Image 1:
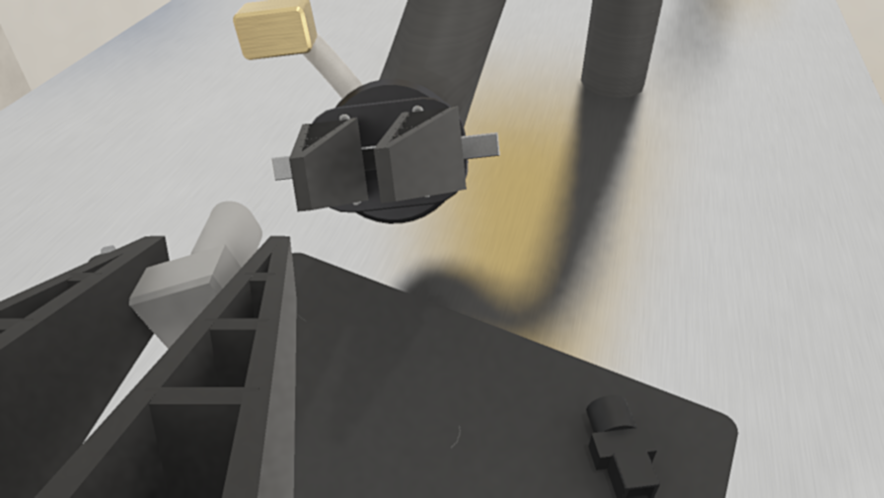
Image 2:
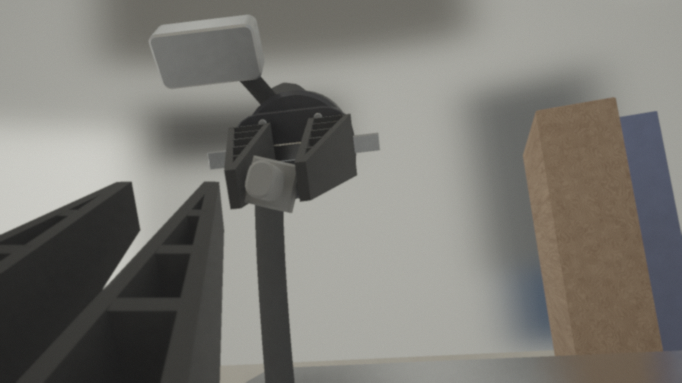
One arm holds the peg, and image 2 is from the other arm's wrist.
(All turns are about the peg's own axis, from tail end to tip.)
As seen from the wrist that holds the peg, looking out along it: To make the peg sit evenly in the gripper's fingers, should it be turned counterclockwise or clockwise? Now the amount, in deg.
clockwise, 19°
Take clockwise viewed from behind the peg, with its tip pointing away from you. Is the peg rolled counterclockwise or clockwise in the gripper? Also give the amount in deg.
counterclockwise, 19°
